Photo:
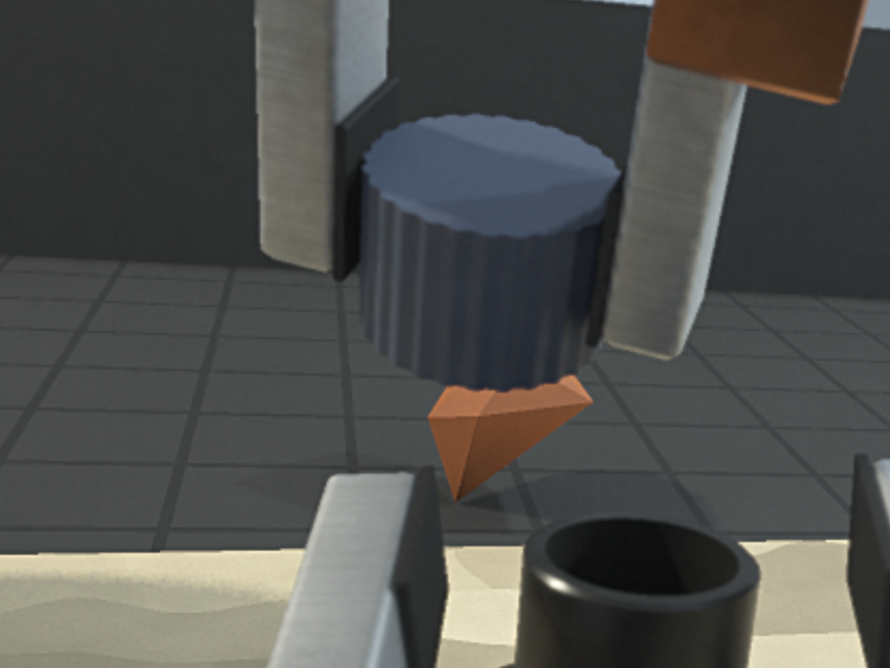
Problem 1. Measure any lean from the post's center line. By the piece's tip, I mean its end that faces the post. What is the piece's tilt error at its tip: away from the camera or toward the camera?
The tip is off by 19° away from the camera.
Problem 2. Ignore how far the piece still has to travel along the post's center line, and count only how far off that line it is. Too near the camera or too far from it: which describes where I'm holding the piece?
Too far from it.
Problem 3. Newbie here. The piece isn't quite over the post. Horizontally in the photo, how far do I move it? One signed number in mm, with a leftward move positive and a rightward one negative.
-21 mm
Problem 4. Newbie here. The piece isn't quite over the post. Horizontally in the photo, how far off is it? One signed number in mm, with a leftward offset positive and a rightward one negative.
+21 mm
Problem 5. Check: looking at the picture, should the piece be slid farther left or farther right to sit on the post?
Farther right
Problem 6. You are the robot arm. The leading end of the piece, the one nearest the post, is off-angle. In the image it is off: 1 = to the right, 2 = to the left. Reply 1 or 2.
2
